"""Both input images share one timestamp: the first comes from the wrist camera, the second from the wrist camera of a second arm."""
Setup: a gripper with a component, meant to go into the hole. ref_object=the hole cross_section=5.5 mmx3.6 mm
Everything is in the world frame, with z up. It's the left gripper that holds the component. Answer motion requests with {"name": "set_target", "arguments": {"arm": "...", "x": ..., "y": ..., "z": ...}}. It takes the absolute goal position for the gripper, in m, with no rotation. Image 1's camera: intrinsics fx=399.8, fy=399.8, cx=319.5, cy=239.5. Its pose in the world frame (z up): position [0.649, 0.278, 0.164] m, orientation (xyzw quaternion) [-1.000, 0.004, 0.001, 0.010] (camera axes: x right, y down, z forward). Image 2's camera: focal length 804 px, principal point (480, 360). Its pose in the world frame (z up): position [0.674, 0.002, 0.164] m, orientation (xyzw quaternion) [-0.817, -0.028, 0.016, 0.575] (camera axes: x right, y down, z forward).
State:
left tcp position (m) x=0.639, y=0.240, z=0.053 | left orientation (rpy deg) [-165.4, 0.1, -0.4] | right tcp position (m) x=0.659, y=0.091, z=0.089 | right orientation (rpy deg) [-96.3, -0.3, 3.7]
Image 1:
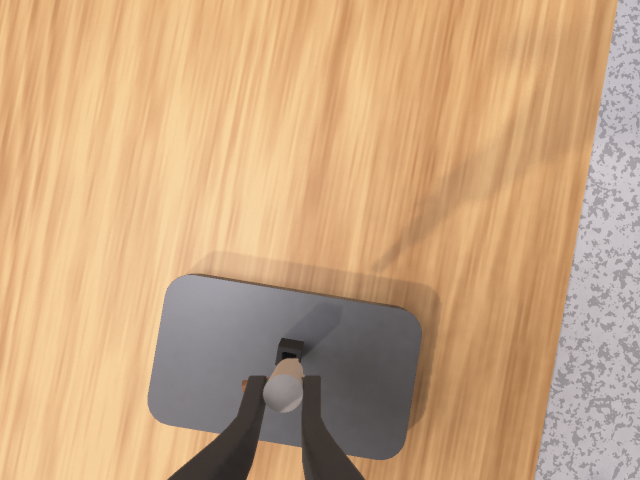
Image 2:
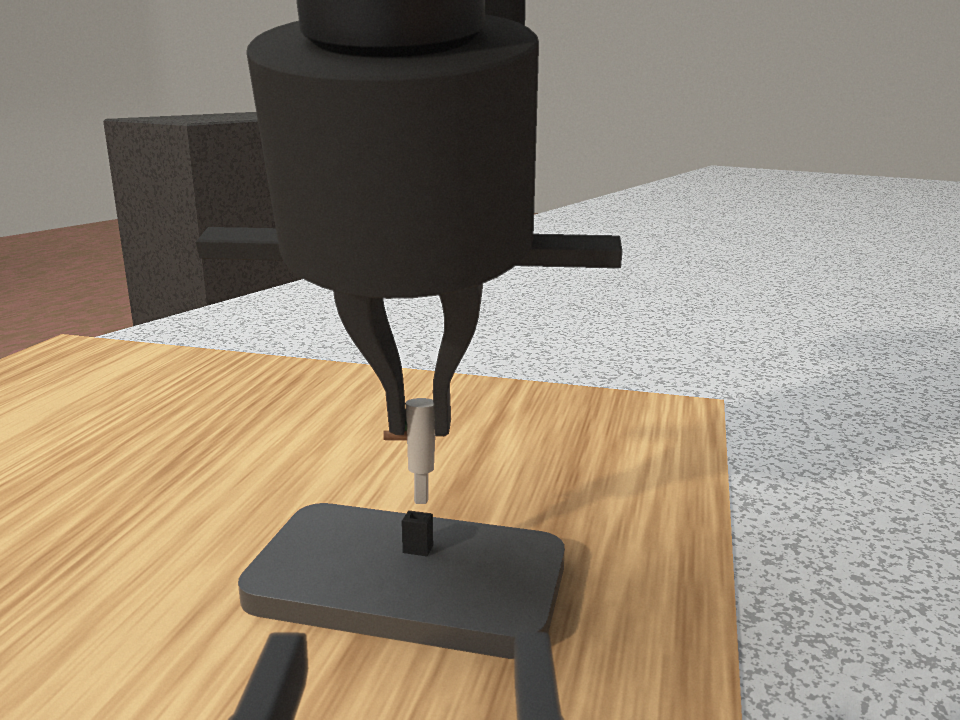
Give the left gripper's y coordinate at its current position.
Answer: 0.240 m
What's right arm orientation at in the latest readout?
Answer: [-96.3, -0.3, 3.7]
